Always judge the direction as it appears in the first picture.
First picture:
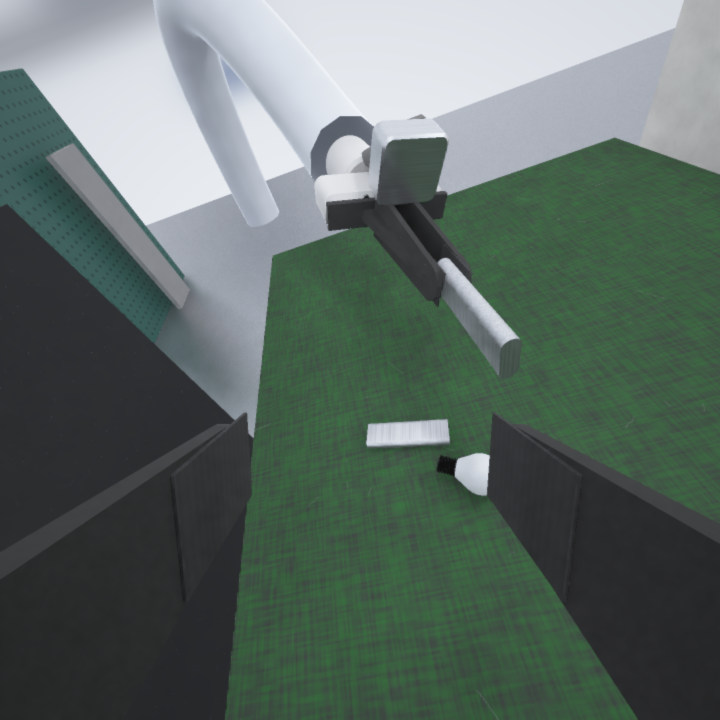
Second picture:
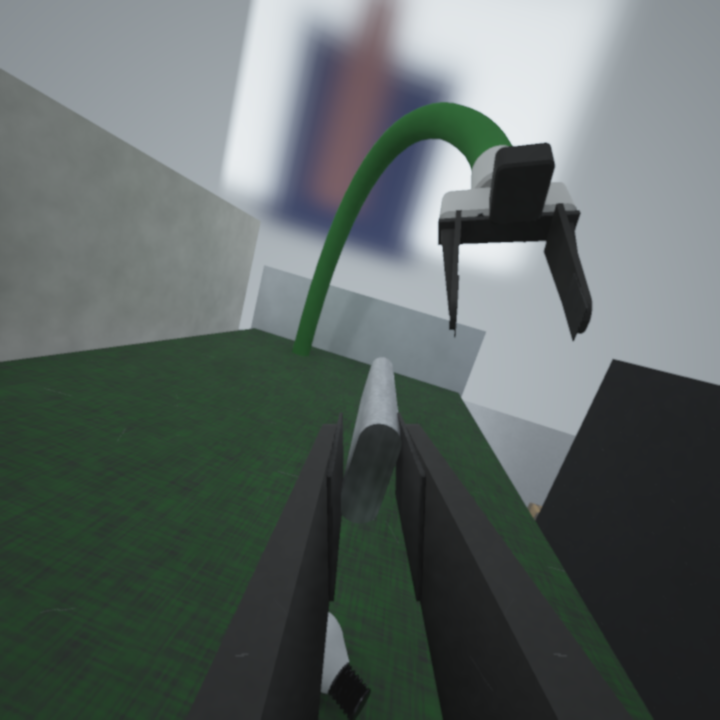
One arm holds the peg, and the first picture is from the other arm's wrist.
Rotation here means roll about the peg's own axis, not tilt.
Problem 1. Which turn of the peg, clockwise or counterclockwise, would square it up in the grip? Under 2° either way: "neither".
clockwise

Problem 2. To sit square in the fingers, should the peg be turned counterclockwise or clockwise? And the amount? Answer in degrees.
16.2° clockwise
